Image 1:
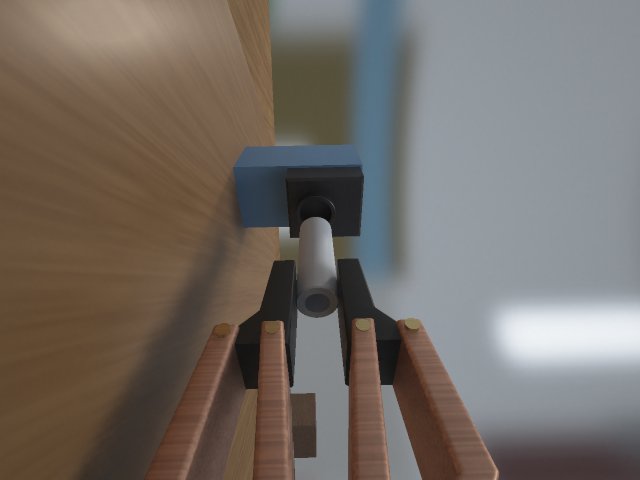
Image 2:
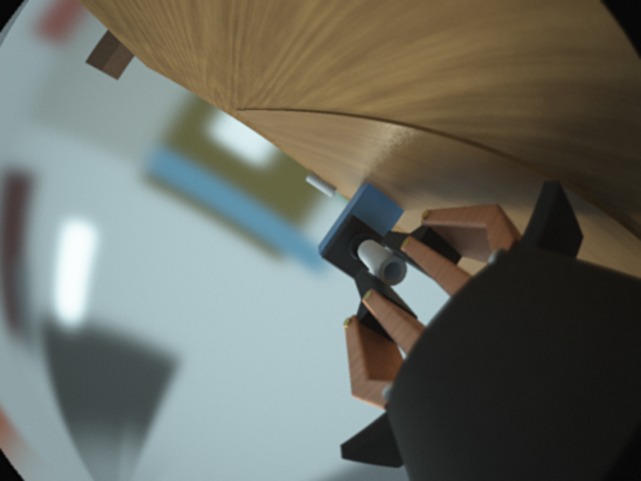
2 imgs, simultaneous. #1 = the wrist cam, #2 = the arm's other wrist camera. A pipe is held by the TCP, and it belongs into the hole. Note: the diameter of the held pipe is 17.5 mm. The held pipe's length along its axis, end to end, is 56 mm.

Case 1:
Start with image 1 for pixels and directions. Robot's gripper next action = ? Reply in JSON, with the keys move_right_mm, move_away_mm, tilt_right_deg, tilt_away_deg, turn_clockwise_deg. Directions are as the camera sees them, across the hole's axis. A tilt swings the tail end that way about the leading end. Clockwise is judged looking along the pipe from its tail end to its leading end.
{"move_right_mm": 0.4, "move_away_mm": 0.3, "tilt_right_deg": 0, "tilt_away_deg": 0, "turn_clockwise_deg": 0}
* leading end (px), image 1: (315, 230)
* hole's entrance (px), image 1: (315, 214)
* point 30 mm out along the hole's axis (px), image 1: (316, 241)
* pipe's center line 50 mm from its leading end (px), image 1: (317, 292)
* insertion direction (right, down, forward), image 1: [-0.02, -0.54, 0.84]
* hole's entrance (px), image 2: (363, 246)
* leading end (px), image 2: (369, 251)
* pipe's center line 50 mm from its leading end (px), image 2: (389, 268)
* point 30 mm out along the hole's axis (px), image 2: (371, 254)
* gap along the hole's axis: 19.8 mm
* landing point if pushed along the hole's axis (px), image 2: (363, 246)
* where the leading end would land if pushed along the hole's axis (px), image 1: (315, 214)
